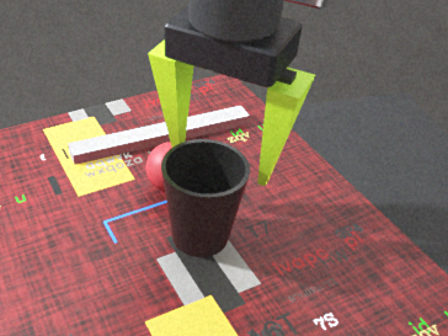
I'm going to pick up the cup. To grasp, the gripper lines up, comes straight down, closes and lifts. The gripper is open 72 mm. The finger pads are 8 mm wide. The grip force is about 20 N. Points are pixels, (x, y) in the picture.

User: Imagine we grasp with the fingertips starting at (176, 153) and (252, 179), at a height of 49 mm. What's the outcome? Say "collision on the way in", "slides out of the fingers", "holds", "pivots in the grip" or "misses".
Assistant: slides out of the fingers
